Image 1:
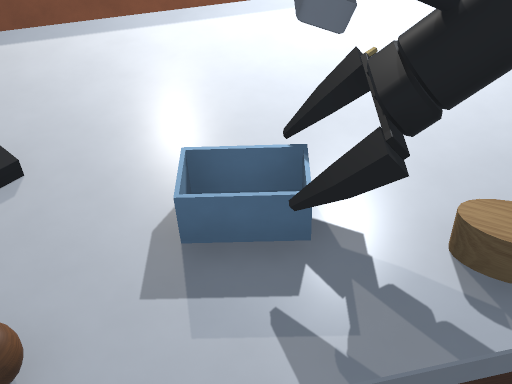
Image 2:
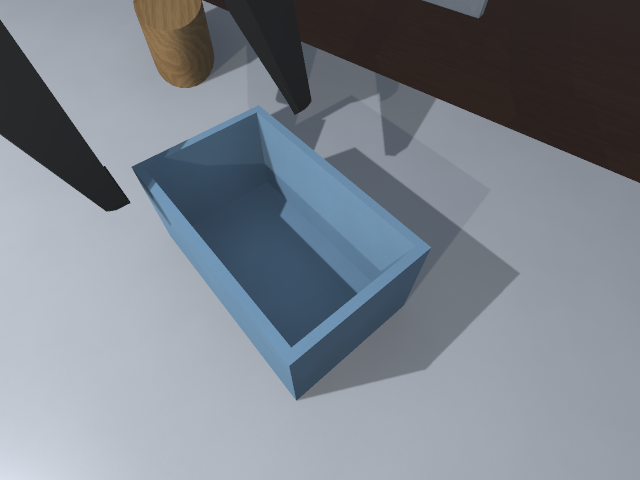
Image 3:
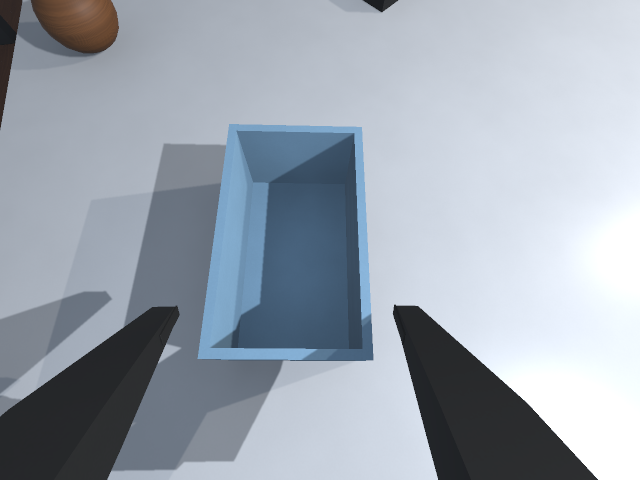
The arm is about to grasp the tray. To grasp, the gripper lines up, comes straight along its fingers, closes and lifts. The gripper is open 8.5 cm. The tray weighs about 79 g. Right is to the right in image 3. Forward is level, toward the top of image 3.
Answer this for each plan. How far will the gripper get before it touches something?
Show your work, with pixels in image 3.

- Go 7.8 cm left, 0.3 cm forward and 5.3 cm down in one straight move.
Path of the gripper's tip: (286, 309) to (151, 318)
Height above the table: 5.3 cm to -0.1 cm
After 1.2 cm, a finger hits the tray at (367, 306).
Answer: About 1.2 cm
